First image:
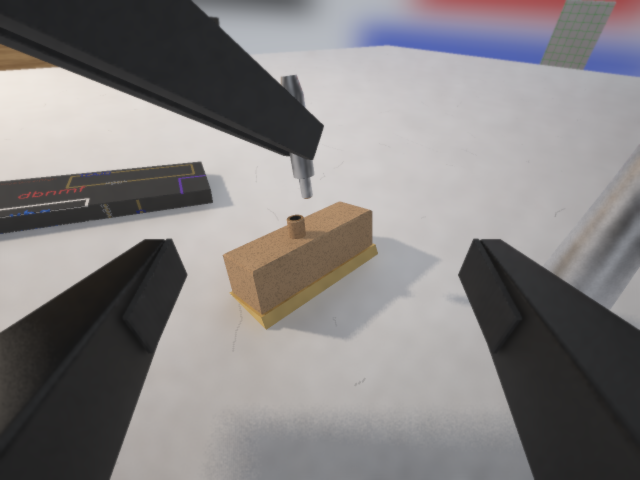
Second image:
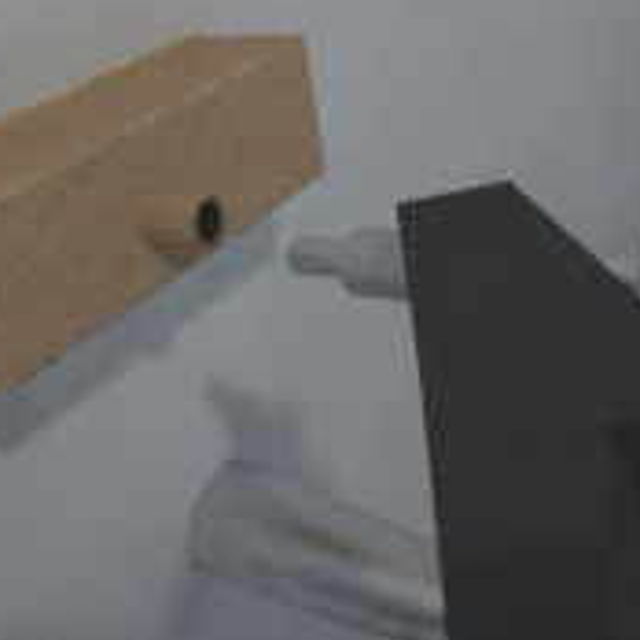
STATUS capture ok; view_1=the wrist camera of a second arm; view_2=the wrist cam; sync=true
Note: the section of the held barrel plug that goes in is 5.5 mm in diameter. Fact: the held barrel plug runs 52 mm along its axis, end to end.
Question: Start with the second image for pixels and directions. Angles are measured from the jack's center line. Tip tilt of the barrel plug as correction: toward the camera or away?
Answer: As correction, the tip should be tilted 3° toward the camera.

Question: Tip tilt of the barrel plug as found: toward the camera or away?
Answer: As found, the tip is tilted 3° away from the camera.

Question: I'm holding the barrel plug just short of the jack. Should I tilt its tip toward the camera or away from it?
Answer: Toward the camera.

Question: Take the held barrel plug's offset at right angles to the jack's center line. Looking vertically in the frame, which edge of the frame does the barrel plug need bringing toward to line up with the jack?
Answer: The top edge

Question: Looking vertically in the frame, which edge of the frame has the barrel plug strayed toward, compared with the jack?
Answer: The bottom edge

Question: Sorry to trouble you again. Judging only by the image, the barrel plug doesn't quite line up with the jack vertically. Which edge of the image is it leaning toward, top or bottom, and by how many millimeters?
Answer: Bottom, 3 mm

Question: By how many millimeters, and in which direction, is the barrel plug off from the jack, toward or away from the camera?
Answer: 7 mm away from the camera

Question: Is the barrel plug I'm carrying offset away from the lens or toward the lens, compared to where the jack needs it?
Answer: It's offset away from the lens.

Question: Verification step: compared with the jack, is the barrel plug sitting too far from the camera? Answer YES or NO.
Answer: YES
